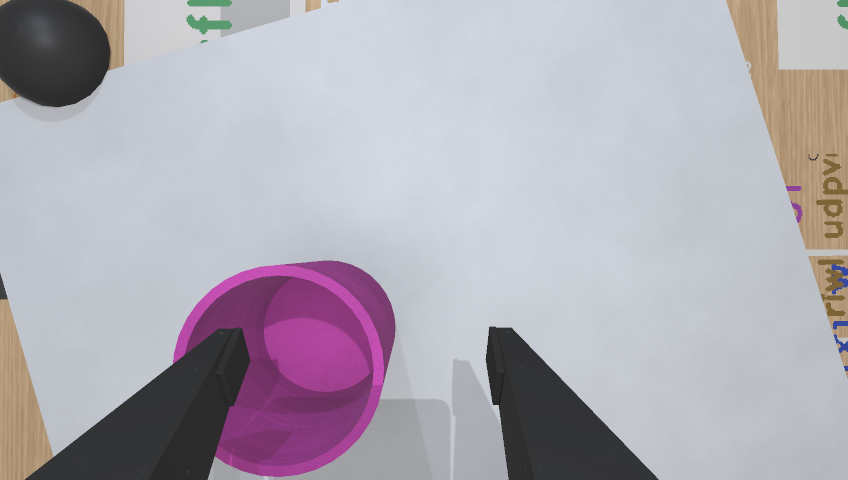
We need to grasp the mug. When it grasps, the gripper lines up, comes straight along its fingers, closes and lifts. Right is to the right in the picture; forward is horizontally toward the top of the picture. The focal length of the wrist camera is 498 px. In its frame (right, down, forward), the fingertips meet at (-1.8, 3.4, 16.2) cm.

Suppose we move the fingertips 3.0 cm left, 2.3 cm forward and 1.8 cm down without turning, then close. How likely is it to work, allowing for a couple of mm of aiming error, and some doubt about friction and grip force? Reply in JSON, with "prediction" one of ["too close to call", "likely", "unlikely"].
{"prediction": "too close to call"}

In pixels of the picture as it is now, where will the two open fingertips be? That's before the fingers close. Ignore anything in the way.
(181, 269) and (398, 269)

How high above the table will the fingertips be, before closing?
7.6 cm
